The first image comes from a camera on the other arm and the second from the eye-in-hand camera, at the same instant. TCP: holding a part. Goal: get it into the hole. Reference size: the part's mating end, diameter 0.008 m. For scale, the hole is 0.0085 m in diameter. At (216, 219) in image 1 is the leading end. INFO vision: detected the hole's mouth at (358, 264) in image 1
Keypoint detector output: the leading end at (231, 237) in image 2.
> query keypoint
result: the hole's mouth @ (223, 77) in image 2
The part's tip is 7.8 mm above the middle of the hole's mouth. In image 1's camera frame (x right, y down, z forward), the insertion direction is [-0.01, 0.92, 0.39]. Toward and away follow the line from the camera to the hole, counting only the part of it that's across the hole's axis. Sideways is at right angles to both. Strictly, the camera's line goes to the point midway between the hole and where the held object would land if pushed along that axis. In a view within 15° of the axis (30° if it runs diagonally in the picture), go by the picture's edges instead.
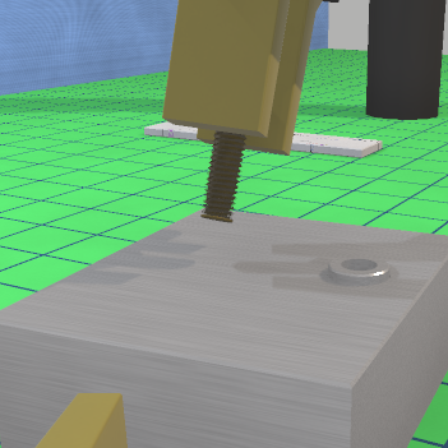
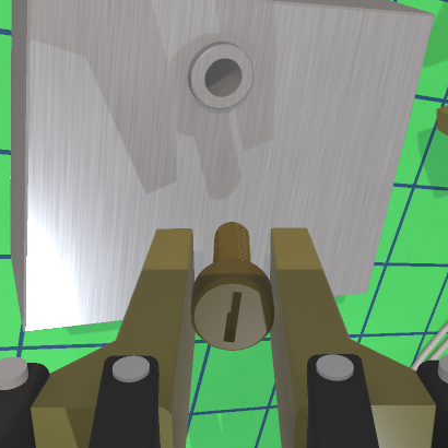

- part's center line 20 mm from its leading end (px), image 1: (230, 135)
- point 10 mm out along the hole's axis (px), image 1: (360, 222)
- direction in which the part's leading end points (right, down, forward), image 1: [-0.17, 0.98, 0.06]
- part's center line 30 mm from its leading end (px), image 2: (232, 309)
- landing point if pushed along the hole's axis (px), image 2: (219, 221)
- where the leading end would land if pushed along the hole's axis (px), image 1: (217, 251)
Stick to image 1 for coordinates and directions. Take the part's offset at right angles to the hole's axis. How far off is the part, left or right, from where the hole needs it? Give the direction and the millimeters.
33 mm left
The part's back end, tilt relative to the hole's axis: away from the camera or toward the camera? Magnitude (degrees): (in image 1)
away, 19°
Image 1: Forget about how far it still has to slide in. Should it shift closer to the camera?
Yes
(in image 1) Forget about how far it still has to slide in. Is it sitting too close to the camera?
No
